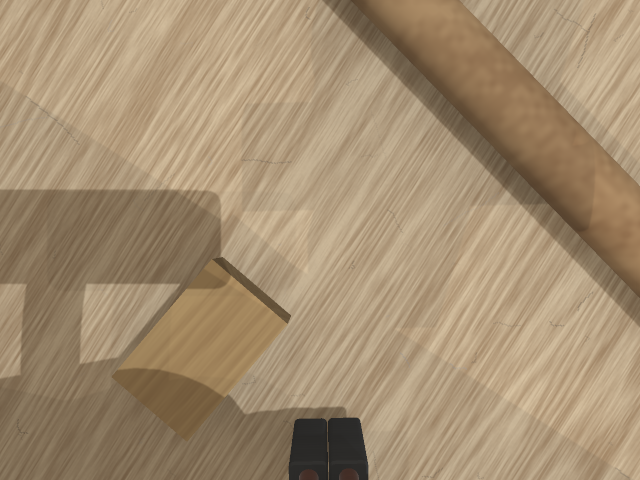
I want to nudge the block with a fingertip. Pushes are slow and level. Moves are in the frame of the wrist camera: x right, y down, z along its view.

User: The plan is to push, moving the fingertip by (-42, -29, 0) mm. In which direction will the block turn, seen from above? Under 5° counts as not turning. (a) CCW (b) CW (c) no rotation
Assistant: b

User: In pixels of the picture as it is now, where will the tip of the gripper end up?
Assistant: (171, 343)

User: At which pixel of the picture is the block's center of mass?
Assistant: (205, 344)

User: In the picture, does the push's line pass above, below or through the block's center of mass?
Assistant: Below it

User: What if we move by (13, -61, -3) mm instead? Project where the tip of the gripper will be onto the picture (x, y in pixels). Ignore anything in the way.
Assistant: (378, 224)
